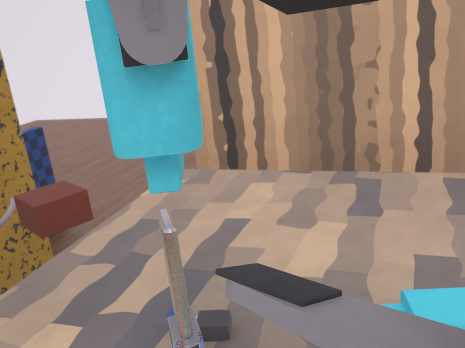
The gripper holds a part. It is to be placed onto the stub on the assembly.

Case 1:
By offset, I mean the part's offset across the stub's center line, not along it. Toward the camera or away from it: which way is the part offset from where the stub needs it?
Away

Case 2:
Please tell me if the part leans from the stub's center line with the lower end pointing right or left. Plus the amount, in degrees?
0°

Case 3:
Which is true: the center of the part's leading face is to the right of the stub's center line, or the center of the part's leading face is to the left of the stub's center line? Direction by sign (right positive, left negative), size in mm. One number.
2.6

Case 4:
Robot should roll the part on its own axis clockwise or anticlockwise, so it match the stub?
anticlockwise

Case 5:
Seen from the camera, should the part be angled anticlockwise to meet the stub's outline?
Yes

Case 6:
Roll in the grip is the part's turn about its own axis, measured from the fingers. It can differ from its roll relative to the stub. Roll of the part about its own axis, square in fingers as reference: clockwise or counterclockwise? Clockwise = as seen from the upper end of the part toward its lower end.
clockwise
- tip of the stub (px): (166, 218)
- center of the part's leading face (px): (168, 178)
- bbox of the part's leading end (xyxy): [149, 164, 184, 194]
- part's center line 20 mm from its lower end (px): (159, 116)
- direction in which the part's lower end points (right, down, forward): [0.09, 0.93, 0.35]
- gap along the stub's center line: 11.0 mm
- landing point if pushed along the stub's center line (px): (173, 210)
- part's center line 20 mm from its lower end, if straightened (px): (158, 116)
